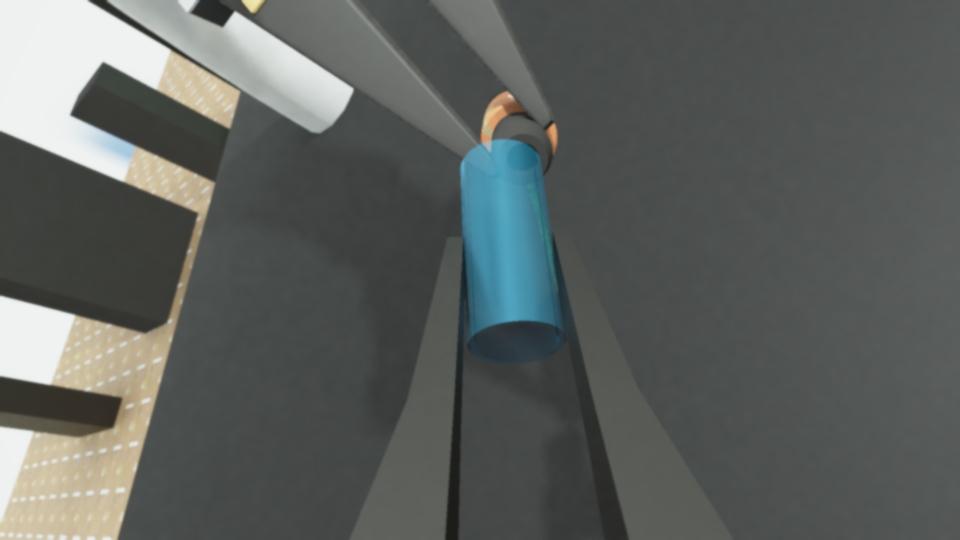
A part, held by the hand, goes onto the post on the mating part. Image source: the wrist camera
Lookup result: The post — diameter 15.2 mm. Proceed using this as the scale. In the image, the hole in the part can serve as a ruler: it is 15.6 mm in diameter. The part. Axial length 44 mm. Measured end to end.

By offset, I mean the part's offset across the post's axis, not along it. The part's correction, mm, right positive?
5.2 mm
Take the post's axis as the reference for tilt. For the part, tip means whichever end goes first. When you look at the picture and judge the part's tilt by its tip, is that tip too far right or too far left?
The tip is too far left.
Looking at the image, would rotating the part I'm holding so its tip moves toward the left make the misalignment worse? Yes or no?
Yes
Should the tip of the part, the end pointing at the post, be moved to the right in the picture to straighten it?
Yes
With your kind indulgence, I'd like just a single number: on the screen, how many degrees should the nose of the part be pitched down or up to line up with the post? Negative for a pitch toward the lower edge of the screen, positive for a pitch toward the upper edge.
-34°
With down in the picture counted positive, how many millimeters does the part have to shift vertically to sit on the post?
-0.9 mm
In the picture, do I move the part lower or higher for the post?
Move it higher in the picture.
